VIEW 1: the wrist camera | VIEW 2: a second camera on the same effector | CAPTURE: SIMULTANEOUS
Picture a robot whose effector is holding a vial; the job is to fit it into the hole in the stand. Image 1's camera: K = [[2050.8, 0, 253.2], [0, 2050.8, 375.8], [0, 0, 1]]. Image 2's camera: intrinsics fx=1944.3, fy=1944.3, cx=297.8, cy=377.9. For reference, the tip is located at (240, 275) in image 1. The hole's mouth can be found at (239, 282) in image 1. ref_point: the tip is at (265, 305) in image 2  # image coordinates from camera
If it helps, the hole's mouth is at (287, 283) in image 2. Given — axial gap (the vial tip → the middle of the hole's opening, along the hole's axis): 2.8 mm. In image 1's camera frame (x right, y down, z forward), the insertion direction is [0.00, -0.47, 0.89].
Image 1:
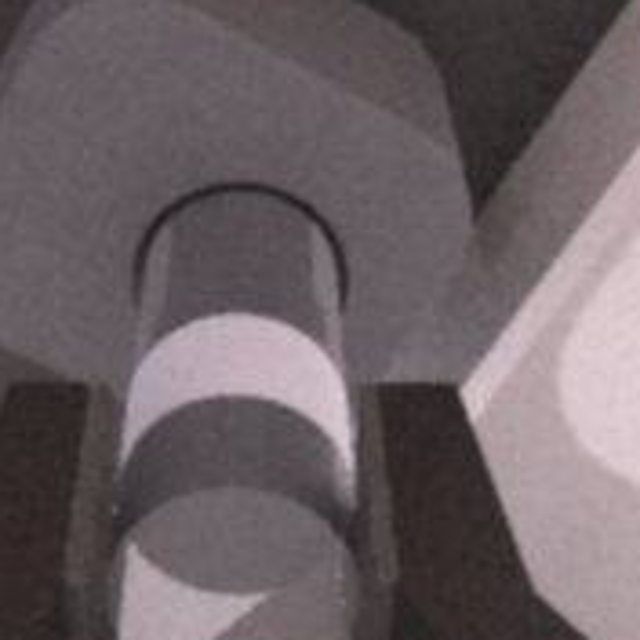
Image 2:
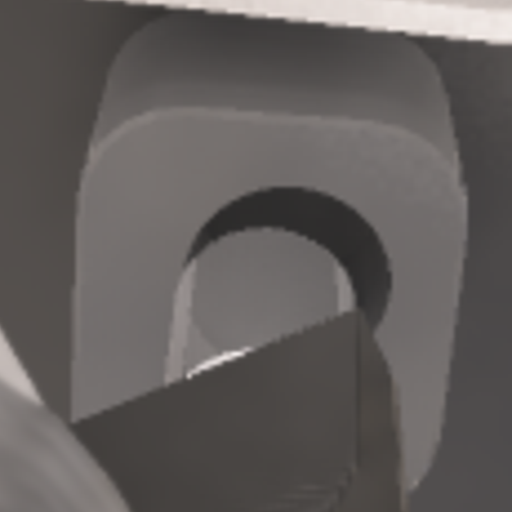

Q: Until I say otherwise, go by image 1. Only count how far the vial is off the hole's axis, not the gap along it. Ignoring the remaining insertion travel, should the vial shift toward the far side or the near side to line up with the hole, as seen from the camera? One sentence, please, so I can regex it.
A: It should shift toward the far side.
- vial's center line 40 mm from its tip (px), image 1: (233, 555)
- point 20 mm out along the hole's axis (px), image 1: (238, 403)
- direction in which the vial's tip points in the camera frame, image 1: [0.00, -0.46, 0.89]
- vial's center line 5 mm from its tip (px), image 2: (264, 332)
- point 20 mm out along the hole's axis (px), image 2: (285, 397)
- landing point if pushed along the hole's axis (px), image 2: (265, 290)
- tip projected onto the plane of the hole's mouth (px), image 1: (240, 260)
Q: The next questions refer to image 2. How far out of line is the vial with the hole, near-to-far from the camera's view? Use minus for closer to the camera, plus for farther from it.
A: +0.8 mm
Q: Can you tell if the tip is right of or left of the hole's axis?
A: left
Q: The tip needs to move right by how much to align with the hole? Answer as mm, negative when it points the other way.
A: +1.8
